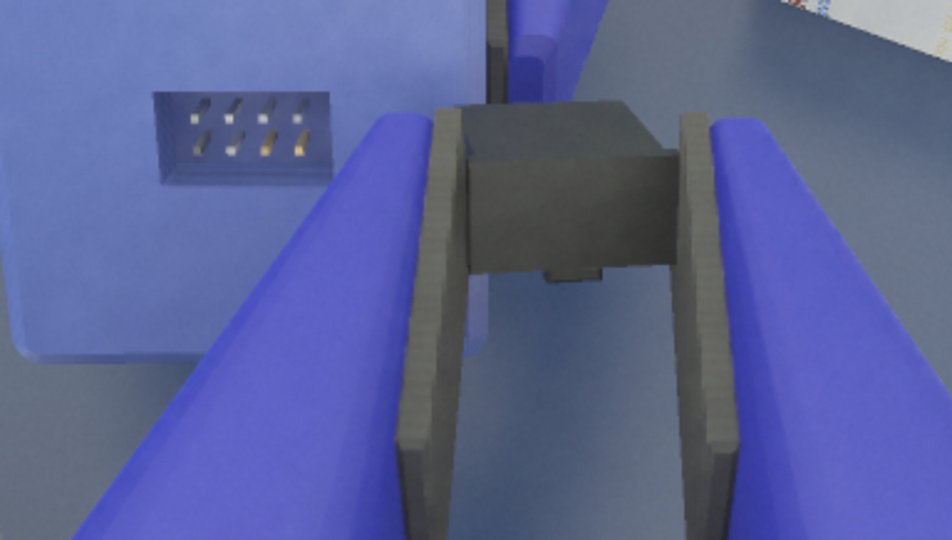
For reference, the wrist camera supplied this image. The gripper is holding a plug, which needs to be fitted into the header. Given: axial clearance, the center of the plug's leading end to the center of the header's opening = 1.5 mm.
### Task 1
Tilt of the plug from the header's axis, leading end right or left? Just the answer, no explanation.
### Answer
Left
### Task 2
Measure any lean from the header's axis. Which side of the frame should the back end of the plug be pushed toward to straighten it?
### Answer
Left
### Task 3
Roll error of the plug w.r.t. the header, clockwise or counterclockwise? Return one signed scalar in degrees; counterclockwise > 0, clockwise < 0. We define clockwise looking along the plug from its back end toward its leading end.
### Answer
0
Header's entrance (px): (244, 139)
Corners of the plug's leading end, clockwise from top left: (453, 104), (621, 99), (619, 190), (454, 197)
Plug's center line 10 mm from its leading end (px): (556, 180)
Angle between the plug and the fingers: 25°
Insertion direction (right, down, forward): [-0.08, -0.35, 0.93]
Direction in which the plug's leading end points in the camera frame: [-0.20, -0.34, 0.92]
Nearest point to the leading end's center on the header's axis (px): (242, 143)
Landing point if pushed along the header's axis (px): (537, 143)
